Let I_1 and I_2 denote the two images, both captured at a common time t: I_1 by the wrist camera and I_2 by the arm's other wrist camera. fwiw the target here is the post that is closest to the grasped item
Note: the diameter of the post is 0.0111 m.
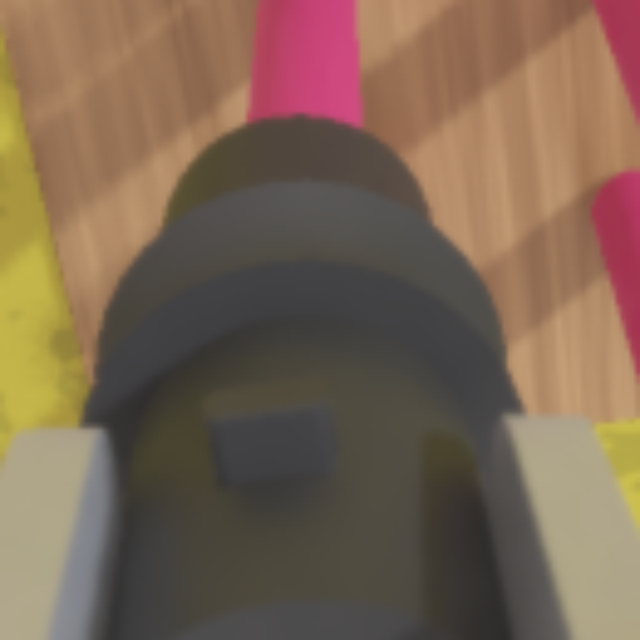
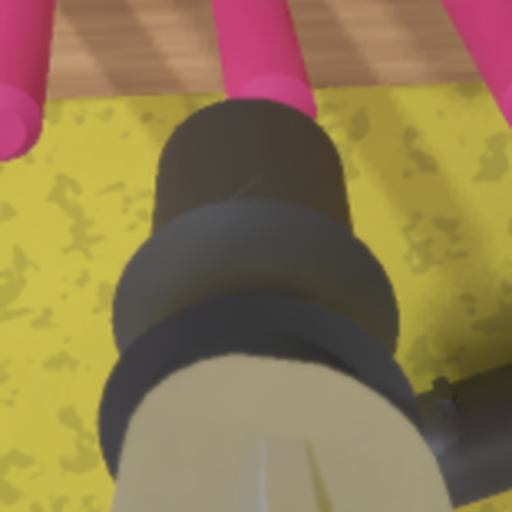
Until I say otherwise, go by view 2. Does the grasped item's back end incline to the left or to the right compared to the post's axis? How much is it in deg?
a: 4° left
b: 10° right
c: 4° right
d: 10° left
a
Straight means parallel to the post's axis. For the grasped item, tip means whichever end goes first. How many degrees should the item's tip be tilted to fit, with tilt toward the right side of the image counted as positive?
-4°
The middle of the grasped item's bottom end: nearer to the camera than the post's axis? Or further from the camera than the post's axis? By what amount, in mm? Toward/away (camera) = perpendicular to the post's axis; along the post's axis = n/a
Nearer, 1.2 mm
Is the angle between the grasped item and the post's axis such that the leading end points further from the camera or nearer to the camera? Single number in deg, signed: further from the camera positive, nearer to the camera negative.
3
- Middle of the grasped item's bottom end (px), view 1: (297, 246)
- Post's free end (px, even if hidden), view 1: (301, 228)
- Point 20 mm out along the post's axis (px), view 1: (298, 341)
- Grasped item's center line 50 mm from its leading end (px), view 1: (306, 578)
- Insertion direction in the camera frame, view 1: [0.00, -0.53, 0.85]
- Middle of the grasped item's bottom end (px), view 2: (249, 179)
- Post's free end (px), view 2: (274, 121)
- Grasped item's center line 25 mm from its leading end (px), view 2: (254, 328)
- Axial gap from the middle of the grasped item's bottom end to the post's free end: 12.5 mm
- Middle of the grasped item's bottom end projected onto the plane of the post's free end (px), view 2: (239, 119)
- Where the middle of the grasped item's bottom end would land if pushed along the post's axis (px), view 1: (299, 180)
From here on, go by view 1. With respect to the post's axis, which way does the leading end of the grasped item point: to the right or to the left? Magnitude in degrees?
Left, 1°
